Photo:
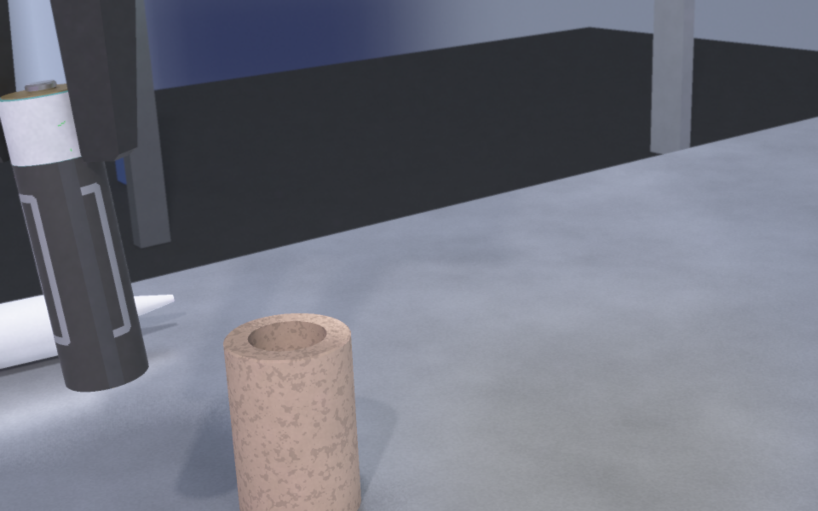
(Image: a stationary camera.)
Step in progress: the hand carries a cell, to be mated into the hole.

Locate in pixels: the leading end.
(107, 376)
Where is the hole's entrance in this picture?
(287, 335)
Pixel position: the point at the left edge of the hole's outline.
(247, 340)
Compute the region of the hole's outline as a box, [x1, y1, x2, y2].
[247, 321, 326, 351]
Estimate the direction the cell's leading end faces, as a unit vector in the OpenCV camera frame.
[0.14, 0.95, 0.27]
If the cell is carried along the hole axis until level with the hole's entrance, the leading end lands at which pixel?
(113, 415)
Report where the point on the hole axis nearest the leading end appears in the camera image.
(284, 301)
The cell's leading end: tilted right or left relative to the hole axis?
Right
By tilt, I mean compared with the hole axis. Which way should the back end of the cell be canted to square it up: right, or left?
It should be canted right.
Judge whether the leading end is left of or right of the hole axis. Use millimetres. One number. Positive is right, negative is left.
-33.5
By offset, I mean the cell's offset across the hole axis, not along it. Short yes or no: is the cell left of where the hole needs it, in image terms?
Yes
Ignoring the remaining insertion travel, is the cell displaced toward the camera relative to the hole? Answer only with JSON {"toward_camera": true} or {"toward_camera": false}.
{"toward_camera": true}
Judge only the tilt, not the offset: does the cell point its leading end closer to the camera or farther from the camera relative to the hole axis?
Closer
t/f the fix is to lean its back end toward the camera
true
